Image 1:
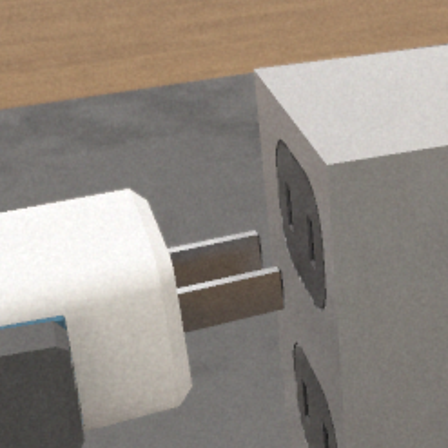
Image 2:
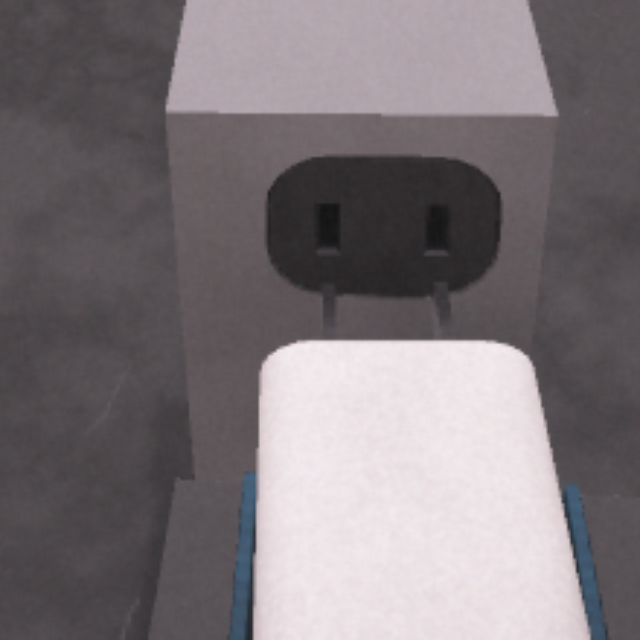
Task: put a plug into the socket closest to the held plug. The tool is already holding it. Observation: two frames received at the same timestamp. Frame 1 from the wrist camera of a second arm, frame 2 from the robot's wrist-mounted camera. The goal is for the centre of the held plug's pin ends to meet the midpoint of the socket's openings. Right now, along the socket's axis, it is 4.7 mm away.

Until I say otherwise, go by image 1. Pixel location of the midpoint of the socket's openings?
(299, 223)
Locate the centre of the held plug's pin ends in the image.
(271, 268)
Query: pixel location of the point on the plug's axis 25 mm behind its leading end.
(96, 307)
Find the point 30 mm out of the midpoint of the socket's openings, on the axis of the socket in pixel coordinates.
(85, 262)
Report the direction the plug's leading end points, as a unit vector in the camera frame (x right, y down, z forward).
[0.91, -0.19, 0.37]
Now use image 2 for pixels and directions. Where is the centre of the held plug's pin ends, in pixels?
(383, 300)
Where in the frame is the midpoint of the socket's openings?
(382, 229)
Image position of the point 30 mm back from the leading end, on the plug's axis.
(404, 543)
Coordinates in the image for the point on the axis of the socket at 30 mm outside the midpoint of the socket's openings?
(394, 451)
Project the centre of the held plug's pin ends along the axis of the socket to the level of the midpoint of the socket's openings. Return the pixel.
(381, 270)
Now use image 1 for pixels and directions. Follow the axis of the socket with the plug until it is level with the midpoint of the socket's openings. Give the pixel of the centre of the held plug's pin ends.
(302, 262)
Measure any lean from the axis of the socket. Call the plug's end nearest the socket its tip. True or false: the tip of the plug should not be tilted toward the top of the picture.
True
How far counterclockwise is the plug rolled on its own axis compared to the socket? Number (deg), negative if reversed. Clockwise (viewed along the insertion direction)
0
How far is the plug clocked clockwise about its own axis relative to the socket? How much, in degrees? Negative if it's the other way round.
0
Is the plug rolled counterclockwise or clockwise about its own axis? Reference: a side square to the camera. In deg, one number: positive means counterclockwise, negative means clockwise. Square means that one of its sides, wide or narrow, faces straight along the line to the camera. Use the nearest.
-29
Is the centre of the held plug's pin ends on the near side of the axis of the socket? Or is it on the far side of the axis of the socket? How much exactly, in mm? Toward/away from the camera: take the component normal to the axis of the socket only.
Far side, 3 mm
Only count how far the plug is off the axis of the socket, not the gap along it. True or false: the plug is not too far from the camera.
False
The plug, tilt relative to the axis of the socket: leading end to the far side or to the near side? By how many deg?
Far side, 1°
